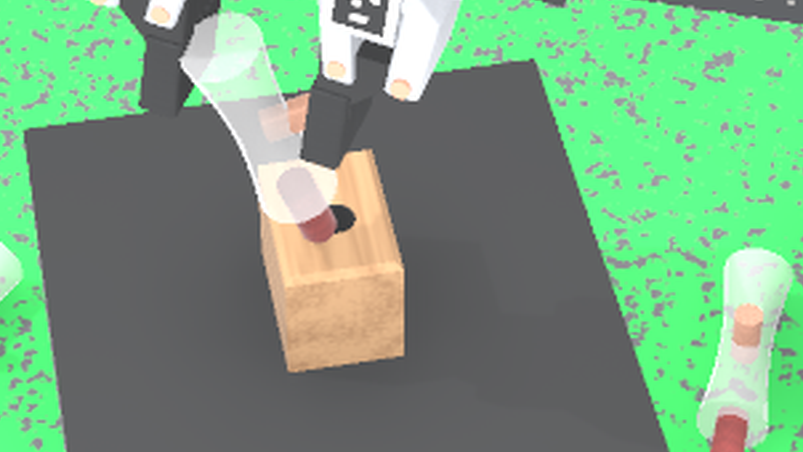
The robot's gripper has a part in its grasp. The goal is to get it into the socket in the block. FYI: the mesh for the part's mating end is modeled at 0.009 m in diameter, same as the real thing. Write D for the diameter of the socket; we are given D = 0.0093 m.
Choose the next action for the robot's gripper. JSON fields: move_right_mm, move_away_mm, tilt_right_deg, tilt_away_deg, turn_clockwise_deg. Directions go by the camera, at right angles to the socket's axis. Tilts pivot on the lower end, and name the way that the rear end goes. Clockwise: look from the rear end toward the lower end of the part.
{"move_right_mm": 3.7, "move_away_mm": 6.1, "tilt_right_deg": 16, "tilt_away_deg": 8, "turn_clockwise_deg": 0}

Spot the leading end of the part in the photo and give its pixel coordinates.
(321, 231)

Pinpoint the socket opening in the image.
(335, 218)

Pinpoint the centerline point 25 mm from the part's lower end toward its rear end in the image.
(290, 174)

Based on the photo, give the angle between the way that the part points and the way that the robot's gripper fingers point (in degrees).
28

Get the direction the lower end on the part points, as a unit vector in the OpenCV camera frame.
[0.29, 0.62, 0.73]

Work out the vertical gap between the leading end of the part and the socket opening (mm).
2.2

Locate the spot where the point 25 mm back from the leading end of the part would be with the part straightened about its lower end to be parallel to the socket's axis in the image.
(319, 159)

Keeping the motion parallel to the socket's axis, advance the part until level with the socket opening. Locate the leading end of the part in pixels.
(321, 237)
